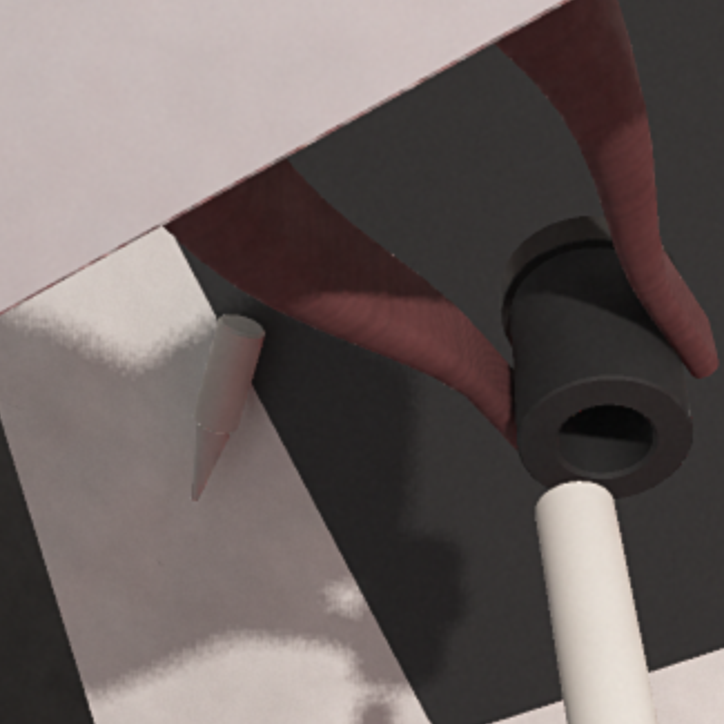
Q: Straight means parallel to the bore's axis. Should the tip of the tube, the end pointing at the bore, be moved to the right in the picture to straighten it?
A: Yes
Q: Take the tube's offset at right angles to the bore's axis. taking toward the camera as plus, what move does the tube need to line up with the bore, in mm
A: +2.9 mm
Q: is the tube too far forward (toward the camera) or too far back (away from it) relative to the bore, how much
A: too far back, 2.9 mm
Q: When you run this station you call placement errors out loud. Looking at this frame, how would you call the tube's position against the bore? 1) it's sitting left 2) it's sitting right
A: 1
